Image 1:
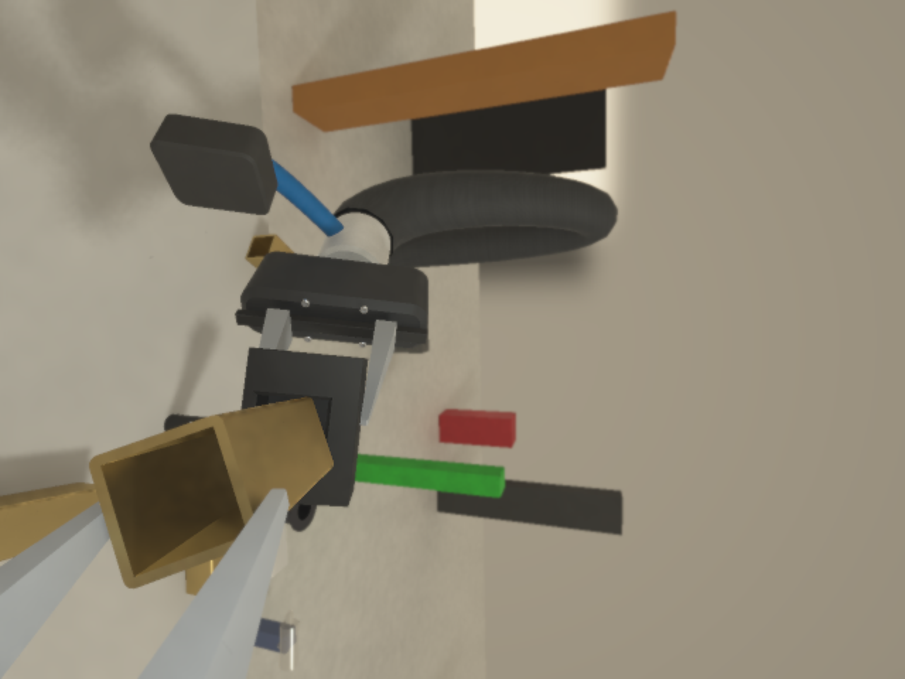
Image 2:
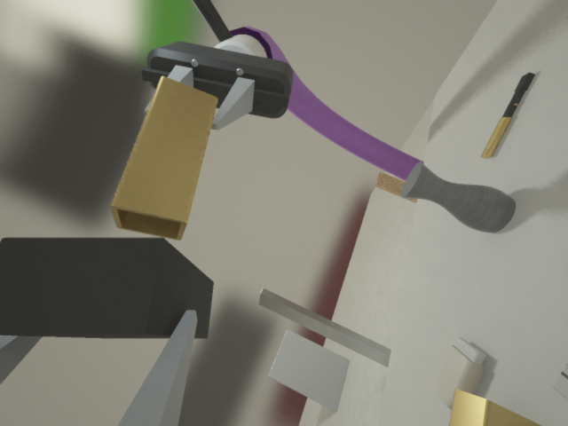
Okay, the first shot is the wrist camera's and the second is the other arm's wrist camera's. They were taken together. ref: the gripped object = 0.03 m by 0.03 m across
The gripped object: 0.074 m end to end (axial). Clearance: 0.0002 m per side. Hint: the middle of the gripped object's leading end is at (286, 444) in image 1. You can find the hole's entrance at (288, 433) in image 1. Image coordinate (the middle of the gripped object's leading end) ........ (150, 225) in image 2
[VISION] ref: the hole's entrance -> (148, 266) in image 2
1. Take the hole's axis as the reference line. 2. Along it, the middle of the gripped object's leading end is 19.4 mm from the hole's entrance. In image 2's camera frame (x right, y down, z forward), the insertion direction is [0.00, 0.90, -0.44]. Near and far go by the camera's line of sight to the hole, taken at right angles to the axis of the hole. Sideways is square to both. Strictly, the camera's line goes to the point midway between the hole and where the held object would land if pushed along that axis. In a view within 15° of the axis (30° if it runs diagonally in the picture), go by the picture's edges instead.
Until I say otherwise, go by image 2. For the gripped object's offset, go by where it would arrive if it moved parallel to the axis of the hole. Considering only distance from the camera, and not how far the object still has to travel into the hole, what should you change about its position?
Move it closer to the camera

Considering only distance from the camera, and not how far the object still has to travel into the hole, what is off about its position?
It is too far from the camera

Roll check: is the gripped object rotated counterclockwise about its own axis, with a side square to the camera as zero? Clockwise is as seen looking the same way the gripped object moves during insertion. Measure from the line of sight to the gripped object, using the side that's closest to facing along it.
no

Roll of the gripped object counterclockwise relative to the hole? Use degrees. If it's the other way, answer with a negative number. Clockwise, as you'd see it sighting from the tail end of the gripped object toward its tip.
+25

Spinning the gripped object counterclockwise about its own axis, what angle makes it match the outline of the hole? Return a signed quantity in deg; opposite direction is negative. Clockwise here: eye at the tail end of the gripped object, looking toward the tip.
-25

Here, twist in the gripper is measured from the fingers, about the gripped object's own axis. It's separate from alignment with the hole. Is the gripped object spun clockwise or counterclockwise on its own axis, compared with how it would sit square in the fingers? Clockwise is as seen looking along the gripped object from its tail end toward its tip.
counterclockwise

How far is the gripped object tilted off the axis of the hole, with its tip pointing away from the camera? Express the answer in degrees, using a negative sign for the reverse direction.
+3
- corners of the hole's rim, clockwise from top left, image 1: (256, 394), (328, 400), (320, 470), (247, 466)
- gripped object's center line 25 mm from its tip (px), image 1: (261, 456)
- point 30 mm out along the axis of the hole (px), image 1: (268, 446)
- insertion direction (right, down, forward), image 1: [-0.13, 0.05, 0.99]
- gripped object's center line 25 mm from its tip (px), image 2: (164, 179)
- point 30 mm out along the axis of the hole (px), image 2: (162, 204)
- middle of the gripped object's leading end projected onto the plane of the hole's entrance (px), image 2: (140, 267)
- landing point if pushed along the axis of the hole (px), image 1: (297, 435)

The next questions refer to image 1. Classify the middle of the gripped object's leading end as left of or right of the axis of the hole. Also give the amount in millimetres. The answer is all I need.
3.8 mm right

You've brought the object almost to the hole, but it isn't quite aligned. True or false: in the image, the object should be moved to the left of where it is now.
True

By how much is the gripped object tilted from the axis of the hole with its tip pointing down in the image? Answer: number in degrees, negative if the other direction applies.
+1
